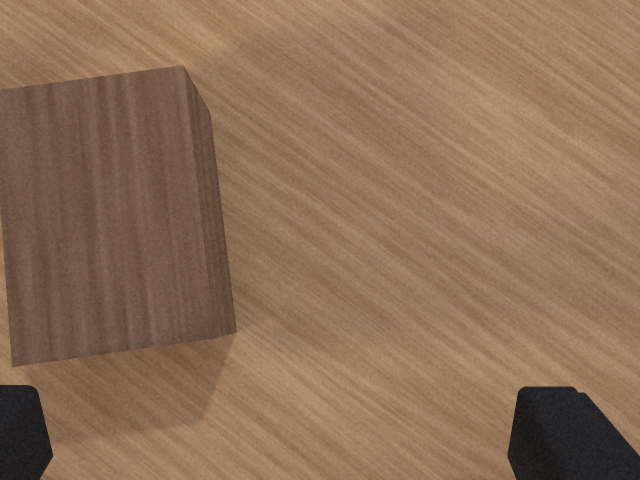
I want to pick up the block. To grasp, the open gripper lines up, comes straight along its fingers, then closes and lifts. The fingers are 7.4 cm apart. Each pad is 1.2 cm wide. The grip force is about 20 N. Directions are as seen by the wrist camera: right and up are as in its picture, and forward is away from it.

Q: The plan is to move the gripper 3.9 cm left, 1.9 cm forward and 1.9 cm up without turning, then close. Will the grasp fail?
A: No.

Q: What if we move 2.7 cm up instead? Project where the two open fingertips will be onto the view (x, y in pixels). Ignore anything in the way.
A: (47, 251) and (511, 252)

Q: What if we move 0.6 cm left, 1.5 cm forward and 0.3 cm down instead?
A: (55, 409) and (452, 410)
